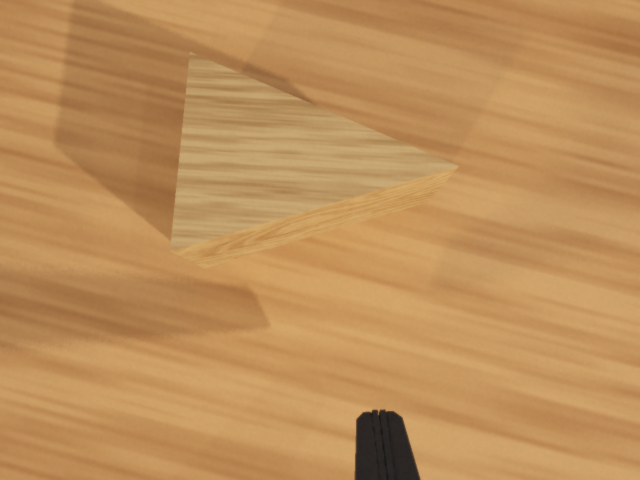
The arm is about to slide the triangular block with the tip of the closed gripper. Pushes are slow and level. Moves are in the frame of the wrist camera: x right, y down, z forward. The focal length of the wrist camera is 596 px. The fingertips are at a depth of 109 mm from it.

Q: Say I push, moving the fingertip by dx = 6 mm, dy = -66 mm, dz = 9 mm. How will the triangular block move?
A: It slides, and turns counterclockwise by about 40° (seen from above).
